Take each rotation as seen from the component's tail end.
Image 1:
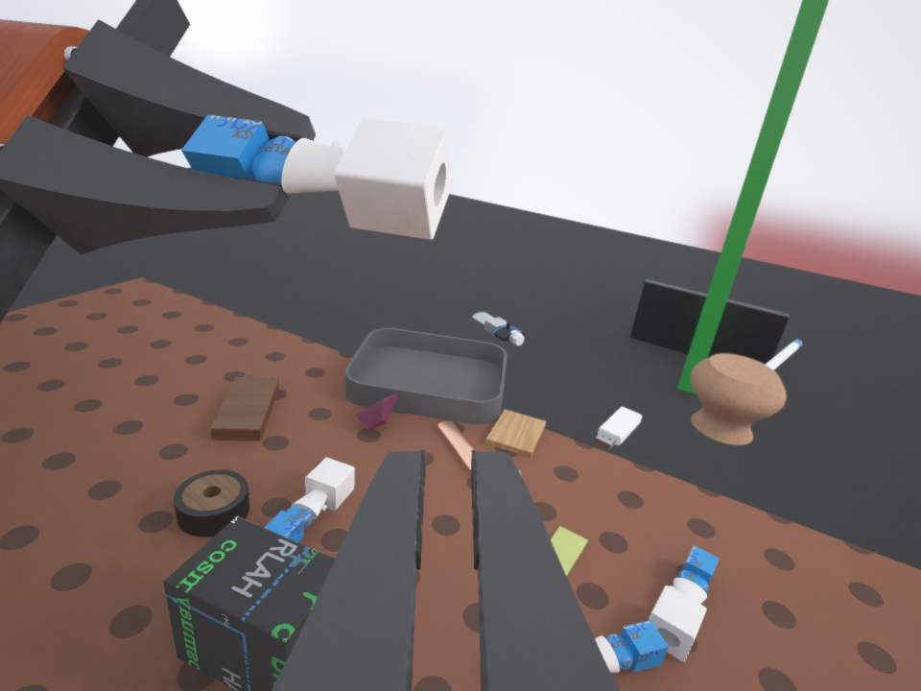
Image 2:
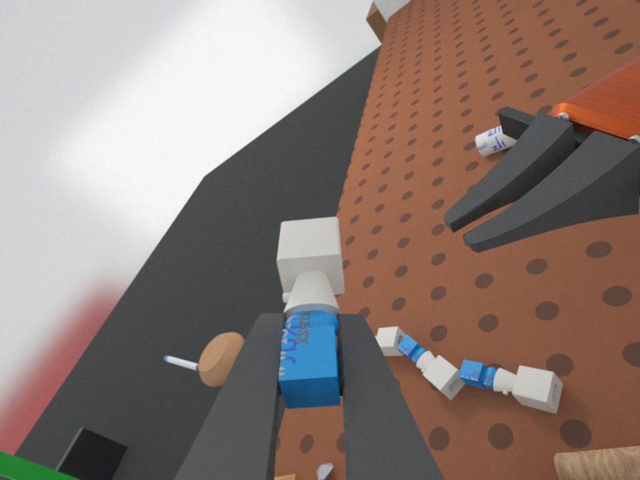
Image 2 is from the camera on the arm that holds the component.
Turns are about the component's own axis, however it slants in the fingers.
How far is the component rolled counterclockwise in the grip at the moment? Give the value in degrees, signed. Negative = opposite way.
7
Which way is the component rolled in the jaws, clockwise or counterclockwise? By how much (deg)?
counterclockwise, 7°
